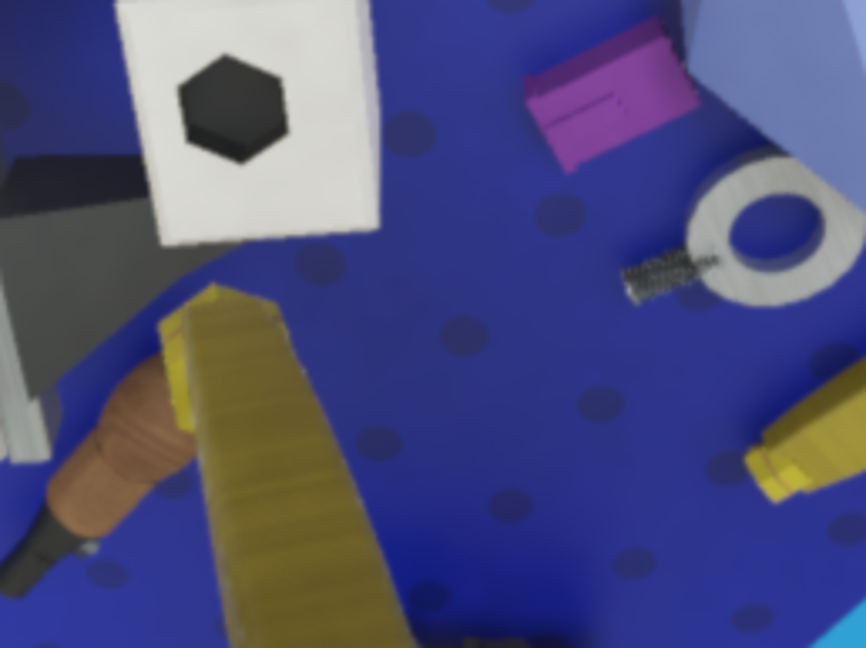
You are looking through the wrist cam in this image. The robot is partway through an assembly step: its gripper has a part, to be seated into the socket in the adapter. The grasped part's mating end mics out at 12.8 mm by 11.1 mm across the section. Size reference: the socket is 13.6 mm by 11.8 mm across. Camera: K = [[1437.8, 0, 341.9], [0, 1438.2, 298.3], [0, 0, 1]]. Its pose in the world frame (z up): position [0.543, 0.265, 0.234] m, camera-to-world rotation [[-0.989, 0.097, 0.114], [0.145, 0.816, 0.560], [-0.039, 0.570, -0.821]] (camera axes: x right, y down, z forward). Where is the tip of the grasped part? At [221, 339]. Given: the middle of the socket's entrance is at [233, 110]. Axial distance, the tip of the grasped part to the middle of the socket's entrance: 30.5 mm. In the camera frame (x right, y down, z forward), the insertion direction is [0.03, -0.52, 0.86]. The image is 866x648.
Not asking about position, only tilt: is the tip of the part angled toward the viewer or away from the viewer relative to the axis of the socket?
Away

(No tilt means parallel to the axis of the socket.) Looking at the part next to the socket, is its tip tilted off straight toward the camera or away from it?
Its tip is tilted off away from the camera.

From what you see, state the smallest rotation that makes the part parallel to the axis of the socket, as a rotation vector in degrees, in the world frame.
[-1, 14, 1]

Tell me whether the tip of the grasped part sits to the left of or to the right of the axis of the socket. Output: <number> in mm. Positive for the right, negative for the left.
+3

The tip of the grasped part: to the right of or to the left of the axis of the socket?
Right

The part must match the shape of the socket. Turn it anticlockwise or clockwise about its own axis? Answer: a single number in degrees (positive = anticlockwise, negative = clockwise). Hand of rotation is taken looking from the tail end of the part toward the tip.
+2

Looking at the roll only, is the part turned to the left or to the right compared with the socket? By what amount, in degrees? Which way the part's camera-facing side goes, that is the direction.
Right, 2 deg

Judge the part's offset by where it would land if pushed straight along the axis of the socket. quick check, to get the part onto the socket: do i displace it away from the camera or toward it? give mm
toward the camera, 10 mm

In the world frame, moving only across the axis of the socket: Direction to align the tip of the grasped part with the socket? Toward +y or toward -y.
-y

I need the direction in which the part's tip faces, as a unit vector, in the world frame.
[0.27, 0.07, -0.96]

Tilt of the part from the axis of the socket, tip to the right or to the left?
Left

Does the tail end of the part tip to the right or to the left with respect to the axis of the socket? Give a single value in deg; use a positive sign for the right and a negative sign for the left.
+13

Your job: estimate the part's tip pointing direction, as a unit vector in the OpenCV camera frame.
[-0.22, -0.47, 0.86]

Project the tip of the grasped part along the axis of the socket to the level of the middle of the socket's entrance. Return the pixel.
[248, 193]

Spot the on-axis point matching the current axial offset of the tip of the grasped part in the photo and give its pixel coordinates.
[202, 246]
